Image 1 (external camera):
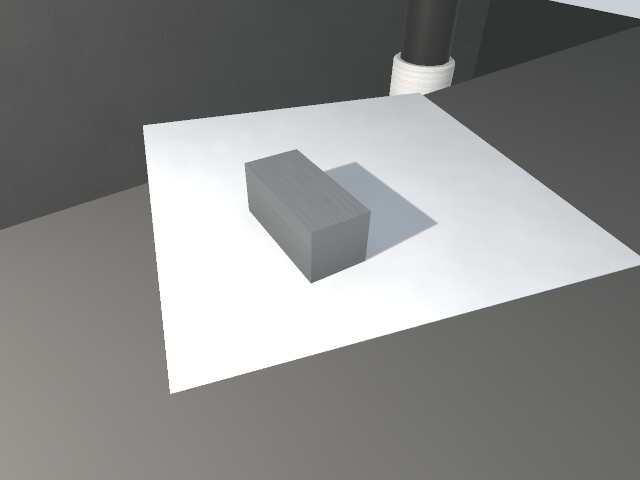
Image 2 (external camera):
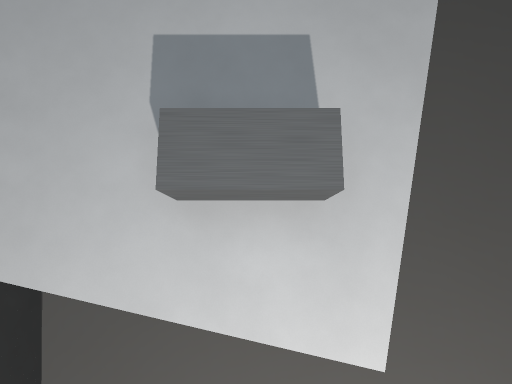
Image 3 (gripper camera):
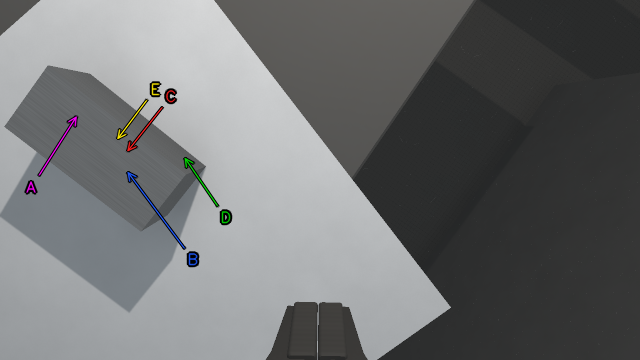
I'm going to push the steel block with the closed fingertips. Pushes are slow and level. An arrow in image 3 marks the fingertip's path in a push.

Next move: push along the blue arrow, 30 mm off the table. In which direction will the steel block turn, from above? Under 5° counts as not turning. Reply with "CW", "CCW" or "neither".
neither

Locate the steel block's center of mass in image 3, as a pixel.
[114, 148]
